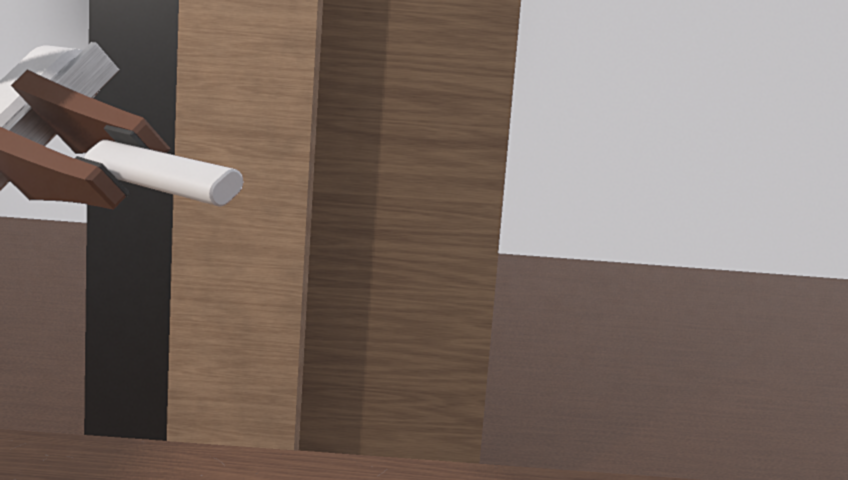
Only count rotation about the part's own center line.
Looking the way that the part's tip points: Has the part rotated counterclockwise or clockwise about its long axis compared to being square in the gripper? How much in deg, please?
Counterclockwise, 8°
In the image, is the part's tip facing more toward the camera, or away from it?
Toward
